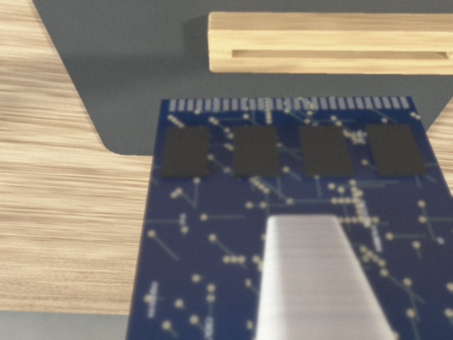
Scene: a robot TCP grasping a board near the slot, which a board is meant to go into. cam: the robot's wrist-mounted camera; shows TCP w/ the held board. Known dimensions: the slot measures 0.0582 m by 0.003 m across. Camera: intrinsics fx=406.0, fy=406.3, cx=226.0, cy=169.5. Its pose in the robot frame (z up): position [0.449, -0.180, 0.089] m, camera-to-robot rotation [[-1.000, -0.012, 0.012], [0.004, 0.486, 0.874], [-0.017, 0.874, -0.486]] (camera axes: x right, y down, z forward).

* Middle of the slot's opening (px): x=341, y=54
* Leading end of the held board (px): x=285, y=99
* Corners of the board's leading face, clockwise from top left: x=165, y=98, x=406, y=95, x=404, y=100, x=165, y=103
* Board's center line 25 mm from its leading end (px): x=296, y=188
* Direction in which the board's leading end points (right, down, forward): [0.00, -0.79, 0.62]
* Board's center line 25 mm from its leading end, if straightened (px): x=291, y=198
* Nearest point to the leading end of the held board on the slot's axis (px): x=351, y=115
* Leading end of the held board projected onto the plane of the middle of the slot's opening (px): x=280, y=37
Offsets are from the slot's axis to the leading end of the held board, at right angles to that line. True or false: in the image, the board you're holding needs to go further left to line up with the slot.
False
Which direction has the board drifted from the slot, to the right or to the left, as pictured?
It has drifted to the left.
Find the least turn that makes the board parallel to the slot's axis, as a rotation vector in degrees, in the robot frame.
[-9, 1, 0]
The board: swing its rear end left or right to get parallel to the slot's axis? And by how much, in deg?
Left, 3°
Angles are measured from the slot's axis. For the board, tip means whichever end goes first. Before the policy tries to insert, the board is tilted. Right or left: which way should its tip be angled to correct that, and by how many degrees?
Right, 3 degrees
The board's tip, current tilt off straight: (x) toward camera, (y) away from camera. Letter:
y
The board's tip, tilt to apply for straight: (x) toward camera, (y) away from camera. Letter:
x
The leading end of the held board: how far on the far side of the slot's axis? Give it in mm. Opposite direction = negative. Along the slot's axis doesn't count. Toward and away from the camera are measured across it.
-9.9
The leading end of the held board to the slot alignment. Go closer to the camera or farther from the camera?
Farther
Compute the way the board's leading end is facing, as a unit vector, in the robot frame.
[0.01, 0.16, -0.99]
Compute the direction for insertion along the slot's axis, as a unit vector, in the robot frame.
[0.00, 0.00, -1.00]
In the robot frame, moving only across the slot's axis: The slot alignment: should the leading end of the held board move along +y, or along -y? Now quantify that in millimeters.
+y, 5.8 mm
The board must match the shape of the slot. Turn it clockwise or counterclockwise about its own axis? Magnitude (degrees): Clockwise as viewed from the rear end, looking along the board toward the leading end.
Clockwise, 1°
